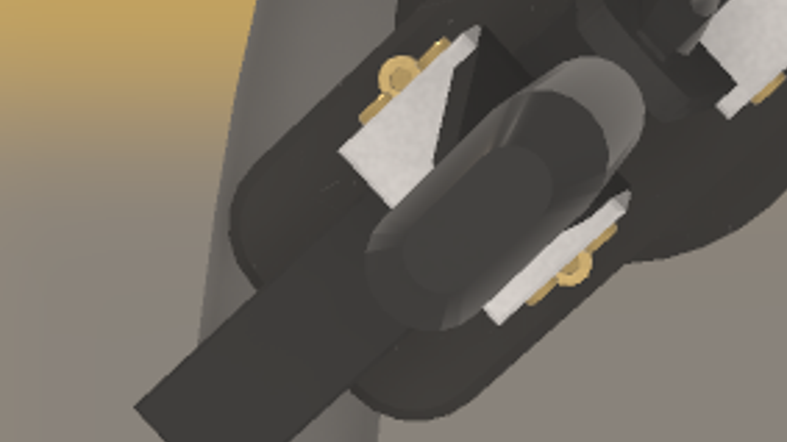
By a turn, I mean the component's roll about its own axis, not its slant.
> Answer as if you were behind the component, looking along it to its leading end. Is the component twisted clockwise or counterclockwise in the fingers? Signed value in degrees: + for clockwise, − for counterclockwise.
2
